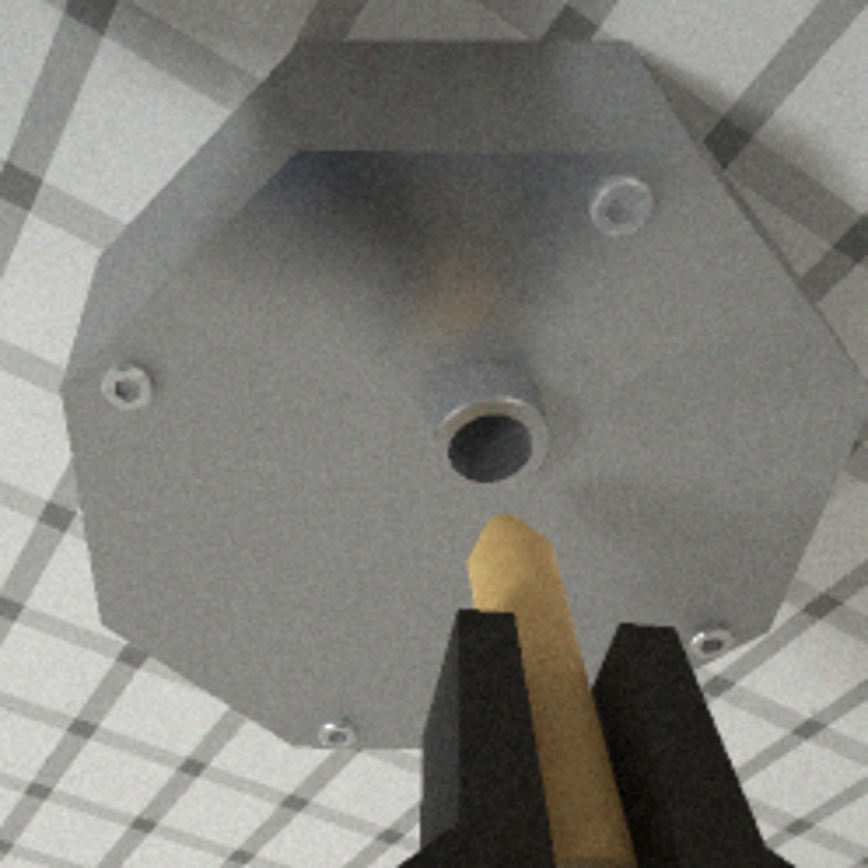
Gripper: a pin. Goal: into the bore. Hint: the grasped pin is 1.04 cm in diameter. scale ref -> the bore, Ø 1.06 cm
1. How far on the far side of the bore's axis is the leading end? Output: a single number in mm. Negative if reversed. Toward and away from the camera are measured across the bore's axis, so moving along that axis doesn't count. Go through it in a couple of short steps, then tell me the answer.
Leading end at (503, 528), bore at (490, 449)
Gap along the axis ≈ 8.8 mm
Pushed straight in, it lands at (495, 484)
Its miss has a component of 35.3 px to the far side
Scale that way ≈ 6.15 px/mm
Offset = 35.3 / 6.15 = 5.7 mm
Answer: 5.7
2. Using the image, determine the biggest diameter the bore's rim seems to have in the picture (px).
85 px
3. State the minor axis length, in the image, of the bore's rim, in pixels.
66 px
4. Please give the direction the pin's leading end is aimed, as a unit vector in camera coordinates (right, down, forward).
[0.00, -0.71, 0.71]
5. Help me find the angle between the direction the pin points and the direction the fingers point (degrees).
2°
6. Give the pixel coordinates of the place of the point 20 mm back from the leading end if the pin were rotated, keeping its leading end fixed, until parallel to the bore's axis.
(525, 645)
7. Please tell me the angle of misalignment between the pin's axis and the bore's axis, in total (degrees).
1°
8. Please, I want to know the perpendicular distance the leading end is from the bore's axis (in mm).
5.7 mm
